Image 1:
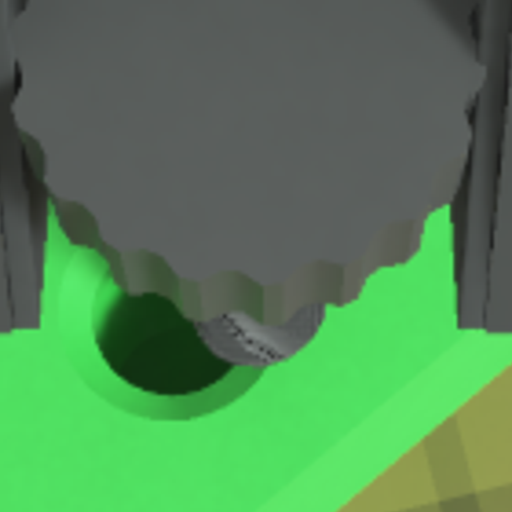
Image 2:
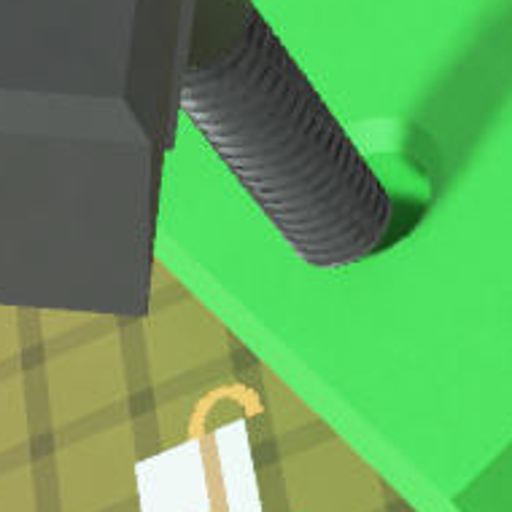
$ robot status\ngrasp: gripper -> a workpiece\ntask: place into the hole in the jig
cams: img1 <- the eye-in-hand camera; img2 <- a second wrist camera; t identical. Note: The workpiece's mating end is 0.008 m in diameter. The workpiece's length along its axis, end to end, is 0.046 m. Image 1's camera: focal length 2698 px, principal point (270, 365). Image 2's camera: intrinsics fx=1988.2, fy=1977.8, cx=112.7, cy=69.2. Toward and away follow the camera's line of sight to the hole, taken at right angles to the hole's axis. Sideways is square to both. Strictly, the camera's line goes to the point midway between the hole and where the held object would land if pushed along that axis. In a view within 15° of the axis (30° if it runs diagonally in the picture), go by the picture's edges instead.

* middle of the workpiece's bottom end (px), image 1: (257, 300)
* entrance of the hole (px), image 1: (170, 309)
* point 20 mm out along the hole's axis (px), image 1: (156, 224)
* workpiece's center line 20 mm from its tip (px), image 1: (253, 212)
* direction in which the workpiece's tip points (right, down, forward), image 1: [0.00, 0.19, 0.98]
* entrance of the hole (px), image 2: (360, 189)
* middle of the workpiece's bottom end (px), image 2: (343, 224)
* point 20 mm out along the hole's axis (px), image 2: (237, 20)
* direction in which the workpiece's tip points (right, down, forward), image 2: [0.49, 0.61, 0.63]
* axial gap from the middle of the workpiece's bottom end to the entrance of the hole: 2.7 mm
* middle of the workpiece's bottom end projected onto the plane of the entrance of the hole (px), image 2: (358, 244)
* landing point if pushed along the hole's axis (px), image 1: (257, 310)
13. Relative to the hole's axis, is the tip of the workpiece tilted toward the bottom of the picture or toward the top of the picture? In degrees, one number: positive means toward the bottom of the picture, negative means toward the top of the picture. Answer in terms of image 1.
0
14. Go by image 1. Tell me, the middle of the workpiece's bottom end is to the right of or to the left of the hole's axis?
right
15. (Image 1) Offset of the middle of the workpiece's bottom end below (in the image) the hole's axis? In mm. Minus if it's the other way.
0.0
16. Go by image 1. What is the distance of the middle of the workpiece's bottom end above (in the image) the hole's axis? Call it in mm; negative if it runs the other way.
0.0
